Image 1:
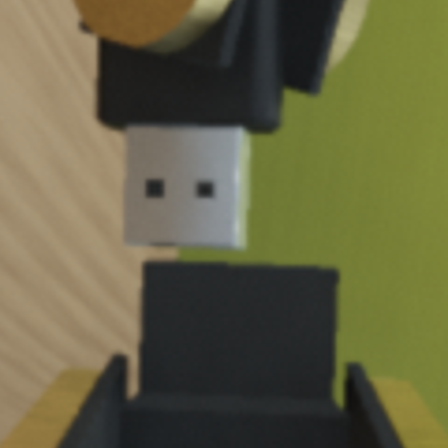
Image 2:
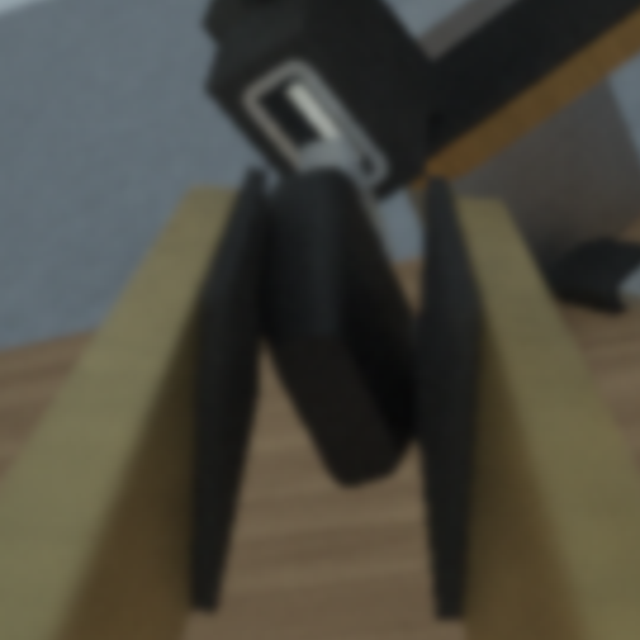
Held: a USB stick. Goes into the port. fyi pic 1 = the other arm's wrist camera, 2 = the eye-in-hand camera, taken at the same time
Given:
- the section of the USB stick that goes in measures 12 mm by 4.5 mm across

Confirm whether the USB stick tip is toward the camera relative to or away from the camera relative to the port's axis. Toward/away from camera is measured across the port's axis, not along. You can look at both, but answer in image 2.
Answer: away
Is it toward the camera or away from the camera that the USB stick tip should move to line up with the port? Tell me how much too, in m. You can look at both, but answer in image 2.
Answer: 0.0048 m toward
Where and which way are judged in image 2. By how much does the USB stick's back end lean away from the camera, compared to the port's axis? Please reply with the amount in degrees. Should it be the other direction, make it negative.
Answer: -1
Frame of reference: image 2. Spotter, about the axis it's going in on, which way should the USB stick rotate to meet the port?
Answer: Counterclockwise
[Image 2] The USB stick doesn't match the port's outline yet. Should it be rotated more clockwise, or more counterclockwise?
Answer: It should be rotated more counterclockwise.
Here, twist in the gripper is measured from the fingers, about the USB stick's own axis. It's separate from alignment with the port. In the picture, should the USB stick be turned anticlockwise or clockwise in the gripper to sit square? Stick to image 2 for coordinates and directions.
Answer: clockwise
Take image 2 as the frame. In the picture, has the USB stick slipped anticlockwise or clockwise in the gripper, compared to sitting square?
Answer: anticlockwise
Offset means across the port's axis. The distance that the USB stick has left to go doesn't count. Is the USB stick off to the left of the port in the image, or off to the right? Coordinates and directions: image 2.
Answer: It's off to the right.
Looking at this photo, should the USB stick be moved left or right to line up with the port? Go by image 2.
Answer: It should be moved left.
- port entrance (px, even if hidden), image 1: (240, 266)
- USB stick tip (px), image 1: (184, 247)
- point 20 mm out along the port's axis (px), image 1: (248, 68)
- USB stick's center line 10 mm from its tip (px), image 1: (187, 148)
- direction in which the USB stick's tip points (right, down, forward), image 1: [-0.04, 1.00, 0.06]
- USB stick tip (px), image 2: (347, 192)
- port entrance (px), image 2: (316, 134)
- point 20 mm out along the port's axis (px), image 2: (300, 246)
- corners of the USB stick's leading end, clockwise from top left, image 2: (299, 147), (344, 130), (393, 236), (349, 251)
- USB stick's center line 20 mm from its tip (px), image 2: (341, 308)
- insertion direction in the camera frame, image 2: [0.02, -0.48, 0.88]
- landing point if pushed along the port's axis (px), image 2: (348, 183)
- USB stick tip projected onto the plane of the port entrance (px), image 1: (183, 264)
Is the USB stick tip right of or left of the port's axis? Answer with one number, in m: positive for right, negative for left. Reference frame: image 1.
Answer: -0.0058
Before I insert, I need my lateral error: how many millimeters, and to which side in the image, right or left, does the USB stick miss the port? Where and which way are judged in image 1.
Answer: 5.8 mm, left
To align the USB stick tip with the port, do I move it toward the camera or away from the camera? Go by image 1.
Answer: toward
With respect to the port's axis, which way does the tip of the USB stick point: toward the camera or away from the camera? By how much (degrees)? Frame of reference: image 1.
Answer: 2° away
